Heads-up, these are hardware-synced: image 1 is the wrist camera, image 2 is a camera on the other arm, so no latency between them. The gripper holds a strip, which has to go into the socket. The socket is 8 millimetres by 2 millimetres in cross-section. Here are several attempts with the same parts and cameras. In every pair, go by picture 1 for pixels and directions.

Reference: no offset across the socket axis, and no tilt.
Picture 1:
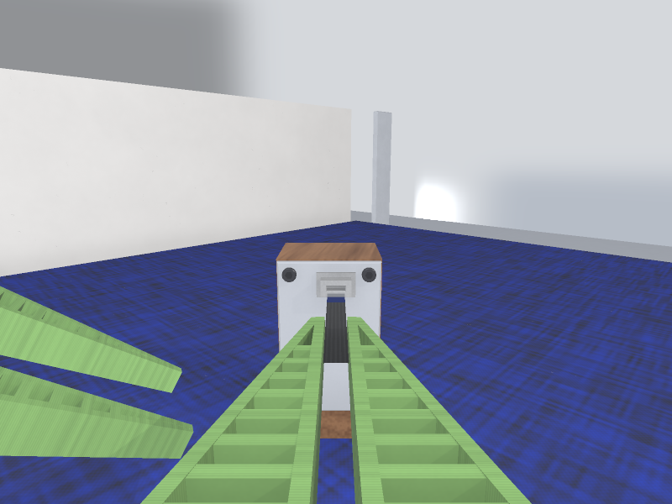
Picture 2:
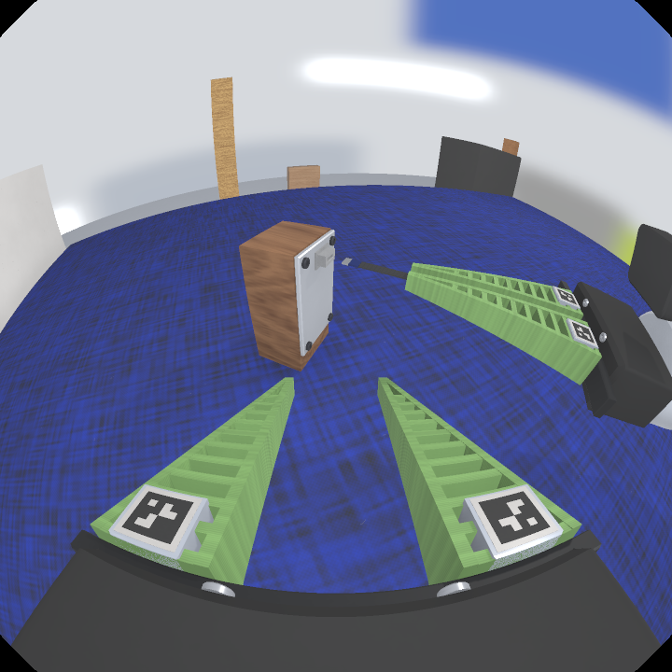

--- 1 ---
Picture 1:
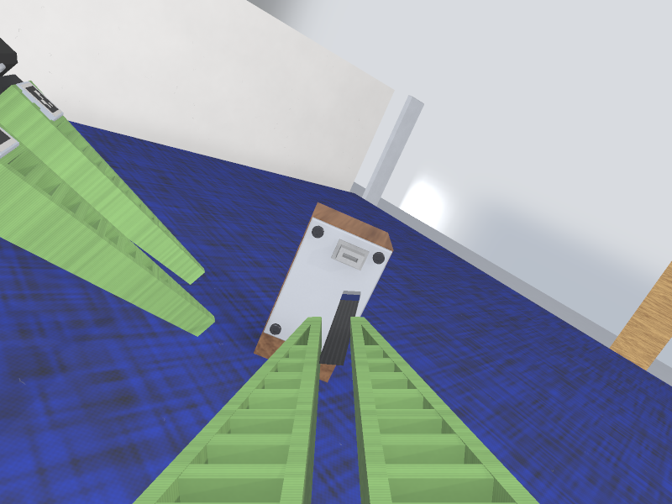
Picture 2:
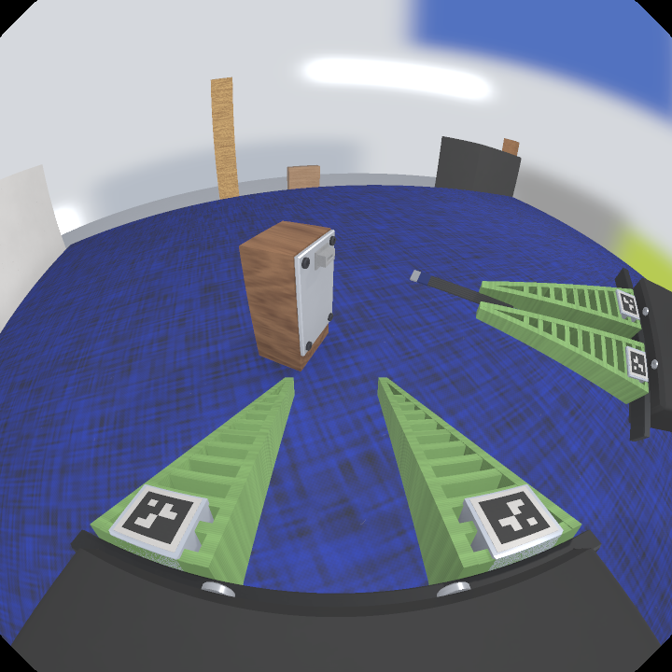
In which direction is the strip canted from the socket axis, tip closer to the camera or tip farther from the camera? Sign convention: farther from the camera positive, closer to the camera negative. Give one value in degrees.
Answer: 3
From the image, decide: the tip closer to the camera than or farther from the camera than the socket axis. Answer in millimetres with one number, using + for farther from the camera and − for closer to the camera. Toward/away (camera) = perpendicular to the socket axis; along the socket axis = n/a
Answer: -1
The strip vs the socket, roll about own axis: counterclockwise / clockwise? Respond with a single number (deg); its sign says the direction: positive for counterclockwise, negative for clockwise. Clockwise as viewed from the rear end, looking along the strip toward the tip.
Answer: 23
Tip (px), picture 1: x=352, y=292
